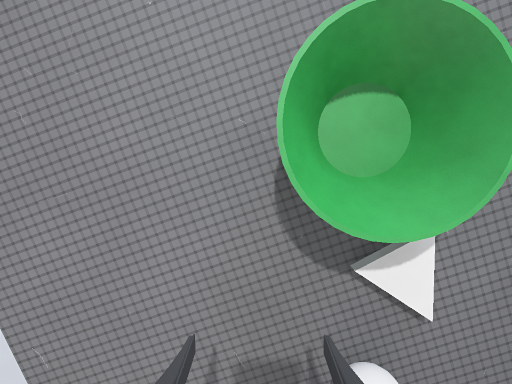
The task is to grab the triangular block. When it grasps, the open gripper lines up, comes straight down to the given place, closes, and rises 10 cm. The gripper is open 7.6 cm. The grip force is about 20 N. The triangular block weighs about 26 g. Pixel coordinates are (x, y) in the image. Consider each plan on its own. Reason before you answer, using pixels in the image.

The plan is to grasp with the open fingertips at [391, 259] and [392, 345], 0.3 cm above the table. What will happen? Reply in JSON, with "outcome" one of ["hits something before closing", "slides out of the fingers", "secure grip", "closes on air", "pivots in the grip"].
Way in: a finger hits the triangular block at [389, 263].
Answer: {"outcome": "hits something before closing"}

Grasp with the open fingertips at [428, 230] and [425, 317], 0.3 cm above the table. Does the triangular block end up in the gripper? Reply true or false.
Way in: a finger hits the triangular block at [428, 232].
Answer: false
